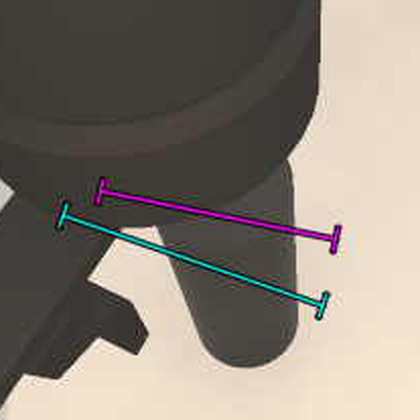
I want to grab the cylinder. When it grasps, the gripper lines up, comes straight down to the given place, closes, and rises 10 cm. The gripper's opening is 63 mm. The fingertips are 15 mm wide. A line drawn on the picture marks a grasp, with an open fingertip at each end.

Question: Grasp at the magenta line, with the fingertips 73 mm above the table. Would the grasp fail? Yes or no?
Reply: No
